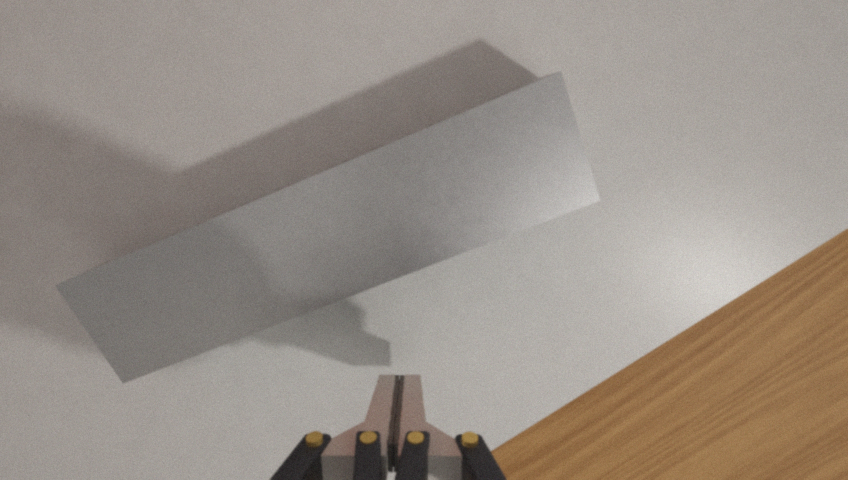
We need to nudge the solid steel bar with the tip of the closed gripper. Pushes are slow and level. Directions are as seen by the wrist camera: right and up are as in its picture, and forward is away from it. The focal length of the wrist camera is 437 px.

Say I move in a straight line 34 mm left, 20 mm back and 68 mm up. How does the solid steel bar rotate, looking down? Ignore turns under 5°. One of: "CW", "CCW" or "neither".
CW

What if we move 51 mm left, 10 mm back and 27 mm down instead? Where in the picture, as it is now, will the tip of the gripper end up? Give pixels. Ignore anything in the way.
(247, 477)

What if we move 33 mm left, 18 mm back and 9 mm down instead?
(291, 435)

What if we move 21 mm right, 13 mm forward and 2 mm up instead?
(455, 372)
